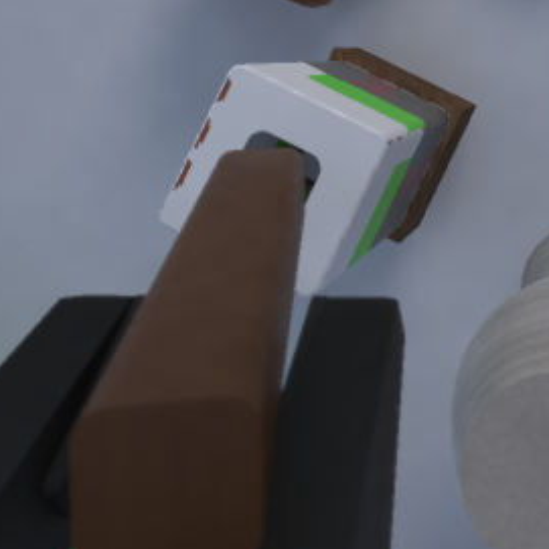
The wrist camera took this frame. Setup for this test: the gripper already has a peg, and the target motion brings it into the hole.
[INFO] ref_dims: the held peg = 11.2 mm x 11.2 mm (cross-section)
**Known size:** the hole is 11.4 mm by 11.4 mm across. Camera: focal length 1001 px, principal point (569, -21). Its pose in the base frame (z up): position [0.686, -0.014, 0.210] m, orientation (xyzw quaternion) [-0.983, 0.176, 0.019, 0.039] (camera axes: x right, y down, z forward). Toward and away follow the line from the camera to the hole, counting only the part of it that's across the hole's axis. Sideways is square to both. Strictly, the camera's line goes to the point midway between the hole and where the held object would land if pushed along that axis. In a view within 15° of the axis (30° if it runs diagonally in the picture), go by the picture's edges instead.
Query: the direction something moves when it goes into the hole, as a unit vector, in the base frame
[0.00, 0.00, -1.00]

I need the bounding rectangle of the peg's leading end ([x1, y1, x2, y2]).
[216, 147, 305, 235]

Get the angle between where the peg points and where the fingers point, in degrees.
33 degrees

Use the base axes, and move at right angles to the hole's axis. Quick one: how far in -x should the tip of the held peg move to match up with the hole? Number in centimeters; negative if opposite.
0.08

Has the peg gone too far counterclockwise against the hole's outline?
Yes

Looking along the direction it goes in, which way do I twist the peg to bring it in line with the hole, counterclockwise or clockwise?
Twist it 26° clockwise.

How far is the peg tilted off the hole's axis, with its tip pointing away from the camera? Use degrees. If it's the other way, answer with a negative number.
12

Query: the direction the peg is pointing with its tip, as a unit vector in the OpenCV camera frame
[-0.22, -0.05, 0.97]

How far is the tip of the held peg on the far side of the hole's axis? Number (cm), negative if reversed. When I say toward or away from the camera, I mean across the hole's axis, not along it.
-0.08

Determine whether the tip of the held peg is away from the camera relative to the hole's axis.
no

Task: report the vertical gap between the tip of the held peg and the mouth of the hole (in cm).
0.71 cm

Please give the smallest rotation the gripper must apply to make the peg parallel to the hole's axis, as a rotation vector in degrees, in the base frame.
[-12, -12, 0]

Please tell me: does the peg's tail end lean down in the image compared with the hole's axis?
yes

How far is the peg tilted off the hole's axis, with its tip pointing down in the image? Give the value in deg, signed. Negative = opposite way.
-12

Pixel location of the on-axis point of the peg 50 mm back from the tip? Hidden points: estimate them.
(213, 343)

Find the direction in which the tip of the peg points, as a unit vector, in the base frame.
[-0.21, 0.20, -0.96]

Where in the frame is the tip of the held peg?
(261, 190)

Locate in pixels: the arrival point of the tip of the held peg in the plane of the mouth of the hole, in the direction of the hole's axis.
(279, 183)

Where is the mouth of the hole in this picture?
(272, 180)

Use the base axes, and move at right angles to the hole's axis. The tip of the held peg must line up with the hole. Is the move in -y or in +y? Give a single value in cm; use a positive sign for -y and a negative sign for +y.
-0.08

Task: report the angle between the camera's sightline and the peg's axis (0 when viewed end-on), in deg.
15 degrees
